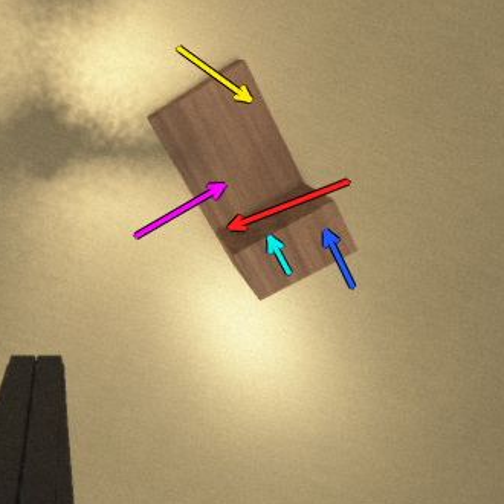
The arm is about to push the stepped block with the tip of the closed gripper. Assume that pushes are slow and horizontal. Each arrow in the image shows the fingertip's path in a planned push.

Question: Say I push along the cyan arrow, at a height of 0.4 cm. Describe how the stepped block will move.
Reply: It slides along with almost no turn.

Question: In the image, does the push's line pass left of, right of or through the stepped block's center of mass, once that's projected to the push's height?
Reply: Through it

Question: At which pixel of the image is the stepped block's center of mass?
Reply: (256, 202)

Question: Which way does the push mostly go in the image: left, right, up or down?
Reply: up
